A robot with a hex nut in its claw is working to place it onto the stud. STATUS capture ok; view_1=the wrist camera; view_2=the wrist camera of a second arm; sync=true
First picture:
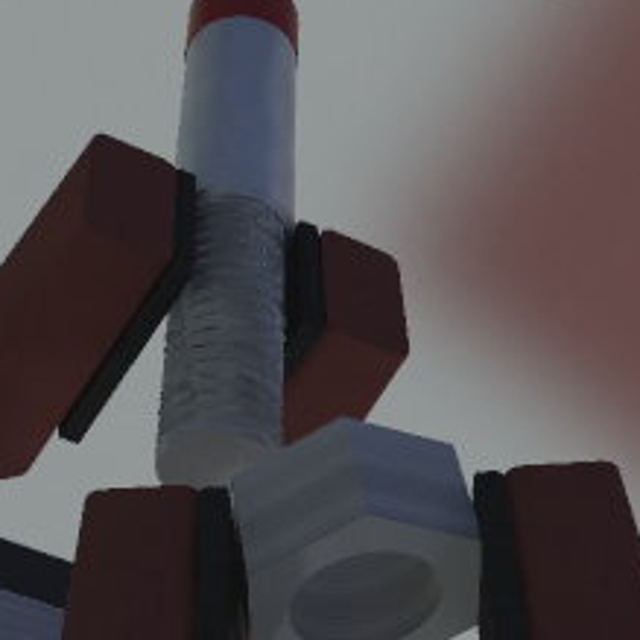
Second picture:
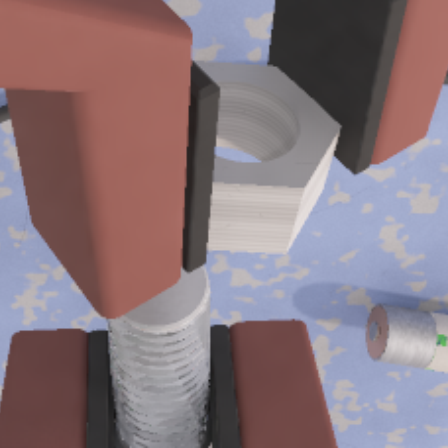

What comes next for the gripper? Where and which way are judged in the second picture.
Tilt the hex nut's back end 8° to the left and 6° toward the viewer, pivoting on its leading end. Move the hex nut 0.6 cm to the left and 0.7 cm toward the viewer. Then push it straight on.
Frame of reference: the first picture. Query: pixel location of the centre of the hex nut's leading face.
(342, 499)
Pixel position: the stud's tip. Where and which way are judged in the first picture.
(217, 470)
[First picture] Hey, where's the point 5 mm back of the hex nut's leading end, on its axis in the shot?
(355, 558)
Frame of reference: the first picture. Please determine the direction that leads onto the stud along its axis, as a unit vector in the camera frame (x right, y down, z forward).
[0.02, -0.55, 0.84]
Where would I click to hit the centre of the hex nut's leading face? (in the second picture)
(225, 187)
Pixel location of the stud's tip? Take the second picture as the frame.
(156, 282)
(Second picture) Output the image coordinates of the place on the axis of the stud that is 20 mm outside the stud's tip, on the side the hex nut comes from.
(150, 136)
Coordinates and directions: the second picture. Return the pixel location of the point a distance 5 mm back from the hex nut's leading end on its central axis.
(233, 148)
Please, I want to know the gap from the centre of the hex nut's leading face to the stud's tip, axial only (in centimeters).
0.5
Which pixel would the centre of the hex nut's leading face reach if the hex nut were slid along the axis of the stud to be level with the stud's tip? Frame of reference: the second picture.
(224, 217)
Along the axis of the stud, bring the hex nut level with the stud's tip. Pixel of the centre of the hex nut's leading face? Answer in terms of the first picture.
(341, 447)
